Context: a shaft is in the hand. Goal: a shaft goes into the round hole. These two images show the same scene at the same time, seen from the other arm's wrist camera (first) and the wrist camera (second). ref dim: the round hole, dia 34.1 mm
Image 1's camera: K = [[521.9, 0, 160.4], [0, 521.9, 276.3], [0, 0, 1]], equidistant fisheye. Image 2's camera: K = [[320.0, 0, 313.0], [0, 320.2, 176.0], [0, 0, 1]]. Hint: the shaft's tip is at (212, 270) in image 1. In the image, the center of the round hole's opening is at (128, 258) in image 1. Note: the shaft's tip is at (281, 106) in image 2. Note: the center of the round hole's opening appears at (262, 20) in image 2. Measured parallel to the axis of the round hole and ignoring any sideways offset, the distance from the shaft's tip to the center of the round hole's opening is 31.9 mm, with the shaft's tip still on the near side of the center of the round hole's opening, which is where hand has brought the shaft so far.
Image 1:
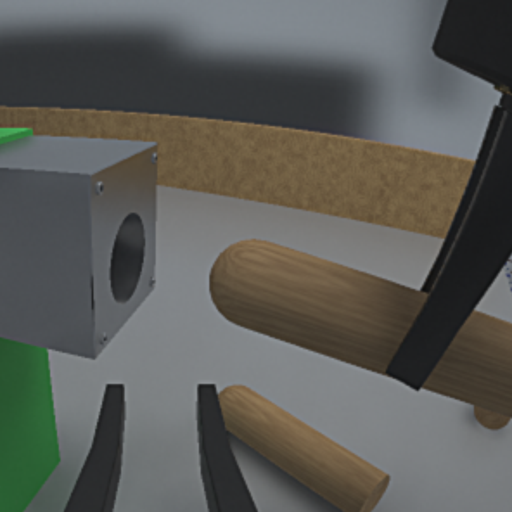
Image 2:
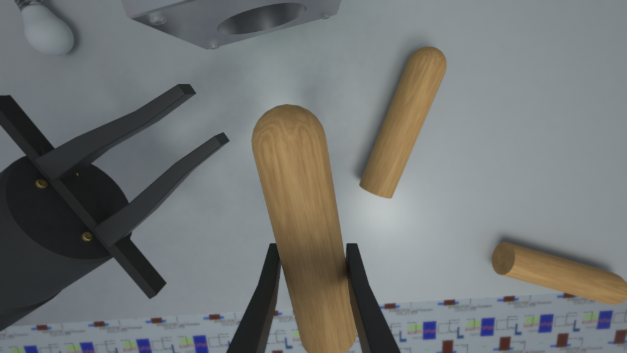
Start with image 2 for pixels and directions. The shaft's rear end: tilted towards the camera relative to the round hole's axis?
no
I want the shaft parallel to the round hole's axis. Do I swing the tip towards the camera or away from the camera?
away
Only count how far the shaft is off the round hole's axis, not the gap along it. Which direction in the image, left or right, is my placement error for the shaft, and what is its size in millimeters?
Left, 1 mm
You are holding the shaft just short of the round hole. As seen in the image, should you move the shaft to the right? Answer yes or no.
Yes
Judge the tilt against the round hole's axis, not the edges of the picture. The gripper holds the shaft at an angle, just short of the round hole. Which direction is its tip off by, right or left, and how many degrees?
Right, 3.4 degrees
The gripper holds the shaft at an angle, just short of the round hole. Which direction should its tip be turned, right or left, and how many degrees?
Left, 3.4 degrees
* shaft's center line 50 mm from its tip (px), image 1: (350, 315)
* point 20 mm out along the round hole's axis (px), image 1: (180, 266)
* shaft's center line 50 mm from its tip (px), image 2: (304, 215)
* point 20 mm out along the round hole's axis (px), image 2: (276, 74)
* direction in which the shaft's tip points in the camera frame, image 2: [-0.17, -0.91, -0.38]
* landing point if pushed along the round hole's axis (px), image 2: (258, 20)
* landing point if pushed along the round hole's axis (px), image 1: (127, 257)
